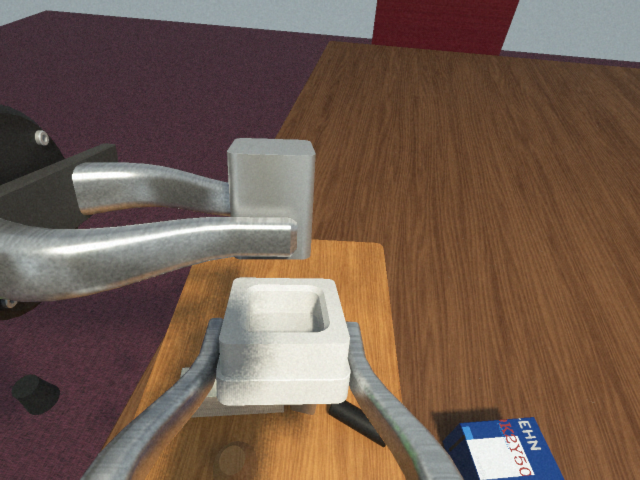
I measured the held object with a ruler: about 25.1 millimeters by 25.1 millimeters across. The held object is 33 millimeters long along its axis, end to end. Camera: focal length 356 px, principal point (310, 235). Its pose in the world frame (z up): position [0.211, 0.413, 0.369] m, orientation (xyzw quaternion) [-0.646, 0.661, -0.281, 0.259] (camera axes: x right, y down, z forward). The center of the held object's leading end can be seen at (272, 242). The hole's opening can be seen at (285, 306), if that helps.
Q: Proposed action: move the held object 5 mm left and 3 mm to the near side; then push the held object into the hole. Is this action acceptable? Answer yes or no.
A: No. That move goes the wrong way. Swing the held object's back end 2 deg to the far side, pivoting on its leading end. Shift the held object 5 mm right and 3 mm to the near side. Then slide it straight in.
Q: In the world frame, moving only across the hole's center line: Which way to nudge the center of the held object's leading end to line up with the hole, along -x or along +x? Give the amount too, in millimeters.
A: -x, 3 mm
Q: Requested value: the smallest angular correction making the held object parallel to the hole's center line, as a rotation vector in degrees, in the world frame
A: [1, 2, 0]
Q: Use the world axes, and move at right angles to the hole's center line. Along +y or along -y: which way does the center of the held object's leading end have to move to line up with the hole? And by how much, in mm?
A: -y, 5 mm
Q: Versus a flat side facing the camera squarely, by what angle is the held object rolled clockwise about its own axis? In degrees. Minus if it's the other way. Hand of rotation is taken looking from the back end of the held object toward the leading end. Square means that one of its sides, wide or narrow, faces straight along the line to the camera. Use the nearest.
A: 1
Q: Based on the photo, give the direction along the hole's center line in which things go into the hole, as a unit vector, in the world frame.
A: [-0.39, 0.05, -0.92]
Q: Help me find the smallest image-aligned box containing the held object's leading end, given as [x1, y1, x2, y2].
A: [231, 227, 311, 259]
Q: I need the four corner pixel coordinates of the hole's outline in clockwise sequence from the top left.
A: (250, 286), (318, 287), (326, 329), (243, 329)
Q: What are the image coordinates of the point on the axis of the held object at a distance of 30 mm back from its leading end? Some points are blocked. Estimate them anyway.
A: (272, 155)
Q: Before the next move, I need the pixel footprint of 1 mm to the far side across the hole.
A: 1.5
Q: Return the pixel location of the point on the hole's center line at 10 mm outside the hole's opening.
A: (286, 282)
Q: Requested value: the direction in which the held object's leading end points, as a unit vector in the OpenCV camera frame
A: [-0.04, 0.91, 0.42]
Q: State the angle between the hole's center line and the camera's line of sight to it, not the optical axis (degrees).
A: 57 deg
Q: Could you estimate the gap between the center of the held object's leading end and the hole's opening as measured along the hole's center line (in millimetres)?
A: 24 mm
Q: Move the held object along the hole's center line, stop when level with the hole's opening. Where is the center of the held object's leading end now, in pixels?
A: (271, 301)
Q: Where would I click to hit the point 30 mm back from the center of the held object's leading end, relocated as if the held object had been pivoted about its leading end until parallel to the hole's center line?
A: (274, 154)
